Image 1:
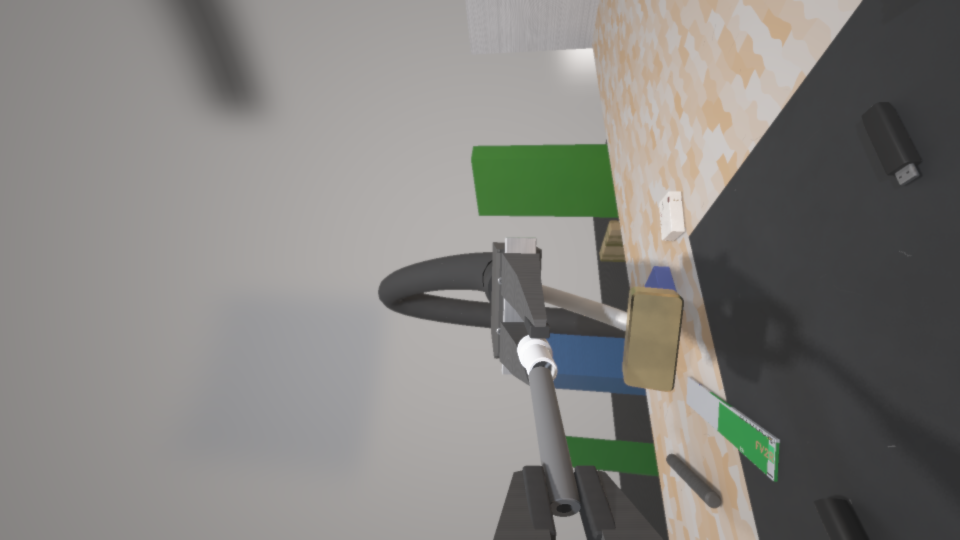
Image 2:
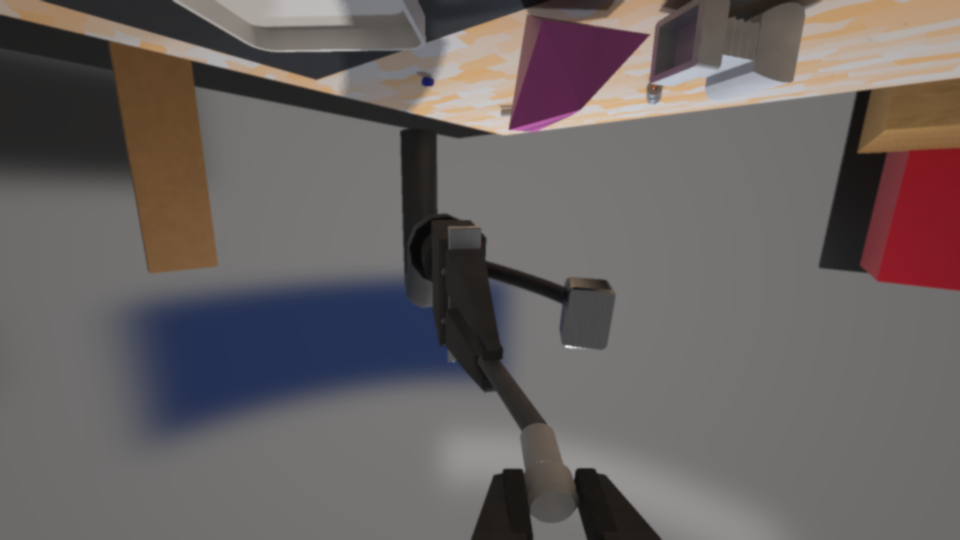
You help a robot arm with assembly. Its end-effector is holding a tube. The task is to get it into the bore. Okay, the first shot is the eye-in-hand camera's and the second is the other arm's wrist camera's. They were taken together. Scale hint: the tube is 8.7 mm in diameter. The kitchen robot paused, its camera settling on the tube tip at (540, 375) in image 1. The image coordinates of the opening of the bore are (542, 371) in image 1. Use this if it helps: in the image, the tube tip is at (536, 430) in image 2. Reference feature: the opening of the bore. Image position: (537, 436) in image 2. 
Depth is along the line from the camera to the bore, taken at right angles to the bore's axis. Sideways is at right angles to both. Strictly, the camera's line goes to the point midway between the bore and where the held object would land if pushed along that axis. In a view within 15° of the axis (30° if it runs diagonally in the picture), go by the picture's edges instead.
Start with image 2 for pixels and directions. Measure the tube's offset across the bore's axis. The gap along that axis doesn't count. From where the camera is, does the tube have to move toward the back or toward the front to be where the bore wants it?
front

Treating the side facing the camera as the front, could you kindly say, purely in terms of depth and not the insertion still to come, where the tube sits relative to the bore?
Behind it
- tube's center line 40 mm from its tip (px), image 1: (559, 483)
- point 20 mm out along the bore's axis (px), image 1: (554, 399)
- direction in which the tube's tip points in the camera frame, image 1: [0.01, -0.48, 0.88]
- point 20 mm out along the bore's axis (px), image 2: (528, 394)
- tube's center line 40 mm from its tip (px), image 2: (492, 366)
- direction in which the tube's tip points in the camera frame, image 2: [0.35, 0.31, -0.89]
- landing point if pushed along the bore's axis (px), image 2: (538, 440)
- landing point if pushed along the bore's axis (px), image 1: (538, 370)

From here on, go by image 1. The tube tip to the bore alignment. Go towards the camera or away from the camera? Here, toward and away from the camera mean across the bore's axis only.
away

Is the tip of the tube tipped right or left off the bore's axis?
right
